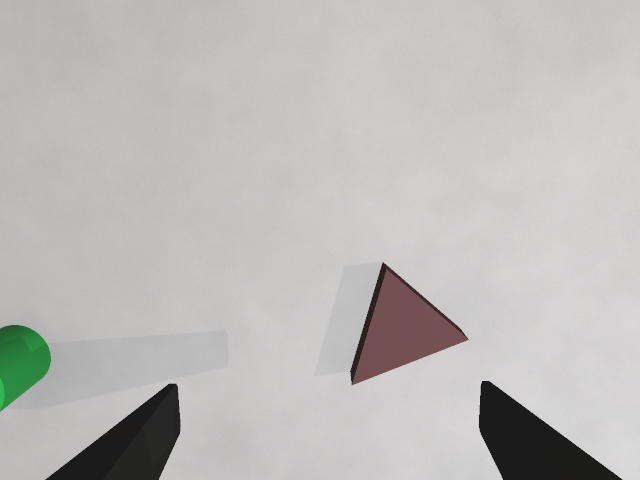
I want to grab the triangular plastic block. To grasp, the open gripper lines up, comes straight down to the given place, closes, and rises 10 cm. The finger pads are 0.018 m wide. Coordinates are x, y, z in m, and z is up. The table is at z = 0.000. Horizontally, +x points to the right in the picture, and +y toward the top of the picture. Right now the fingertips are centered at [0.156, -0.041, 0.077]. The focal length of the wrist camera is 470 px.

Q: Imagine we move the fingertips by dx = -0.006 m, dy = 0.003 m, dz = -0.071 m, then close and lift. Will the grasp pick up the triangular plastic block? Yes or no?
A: No
